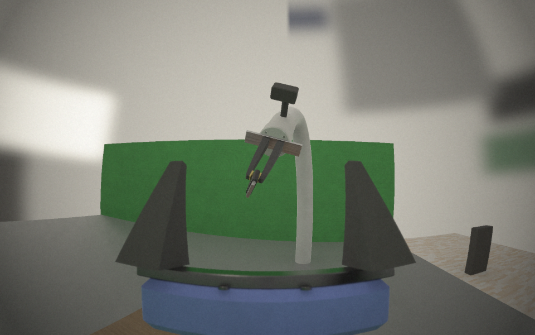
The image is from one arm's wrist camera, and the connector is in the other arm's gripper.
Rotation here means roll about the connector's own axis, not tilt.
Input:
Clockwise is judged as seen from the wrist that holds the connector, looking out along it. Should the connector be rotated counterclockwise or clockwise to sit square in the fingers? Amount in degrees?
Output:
14° clockwise
